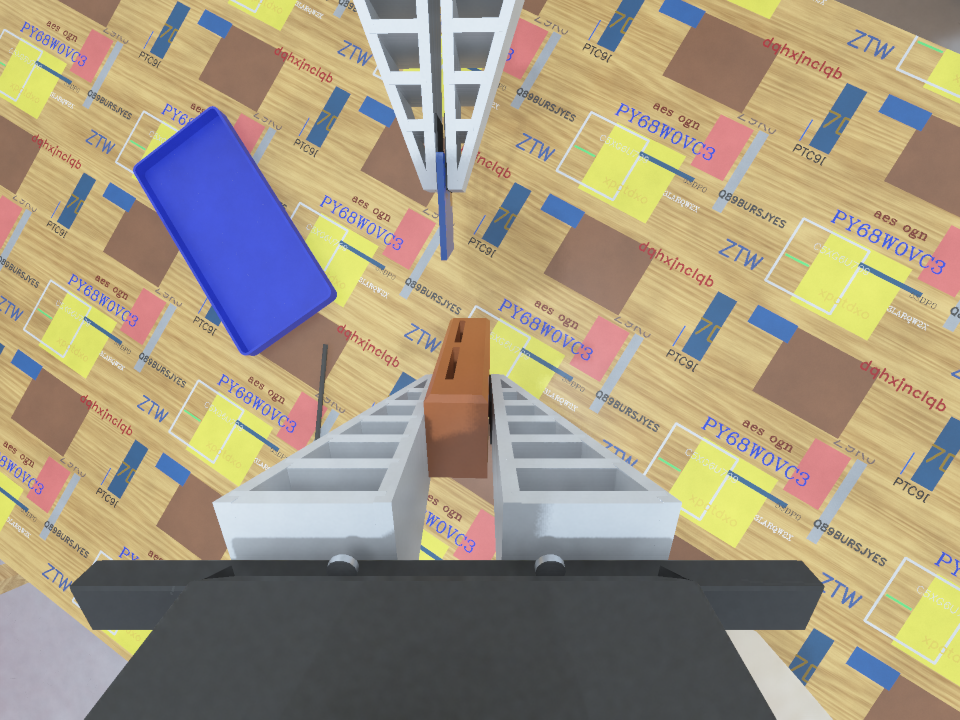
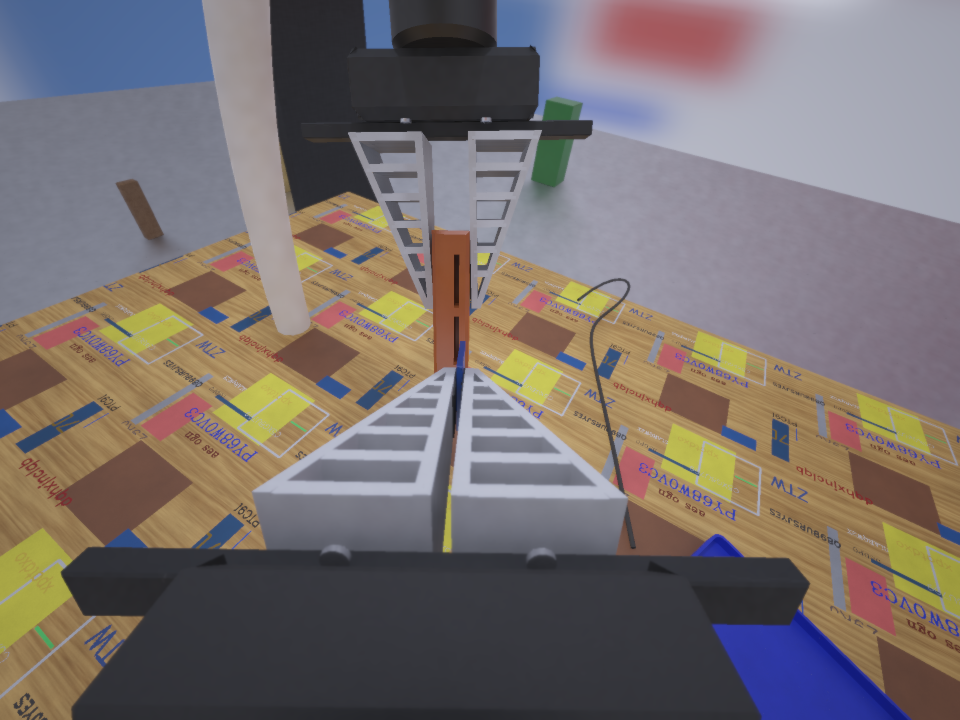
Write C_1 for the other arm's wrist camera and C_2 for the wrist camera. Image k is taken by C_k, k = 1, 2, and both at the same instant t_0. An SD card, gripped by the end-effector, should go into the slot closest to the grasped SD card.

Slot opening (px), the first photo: (460, 330)
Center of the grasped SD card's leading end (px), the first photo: (447, 254)
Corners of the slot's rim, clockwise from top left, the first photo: (459, 320), (465, 320), (461, 342), (454, 342)
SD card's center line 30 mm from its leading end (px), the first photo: (444, 161)
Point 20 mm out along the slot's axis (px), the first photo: (459, 278)
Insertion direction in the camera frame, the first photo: [0.00, 0.91, 0.41]
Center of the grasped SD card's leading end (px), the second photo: (462, 368)
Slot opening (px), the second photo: (456, 341)
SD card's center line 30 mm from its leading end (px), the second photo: (459, 397)
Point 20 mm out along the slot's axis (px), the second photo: (453, 353)
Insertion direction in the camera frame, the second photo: [0.00, -0.32, 0.95]
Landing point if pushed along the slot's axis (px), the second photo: (464, 349)
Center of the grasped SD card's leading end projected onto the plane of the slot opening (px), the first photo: (450, 327)
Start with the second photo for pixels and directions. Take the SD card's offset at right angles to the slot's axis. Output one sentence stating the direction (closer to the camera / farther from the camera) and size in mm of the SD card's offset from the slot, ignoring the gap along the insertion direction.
The SD card is 3.2 mm farther from the camera.
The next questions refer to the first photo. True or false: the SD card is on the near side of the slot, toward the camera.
False
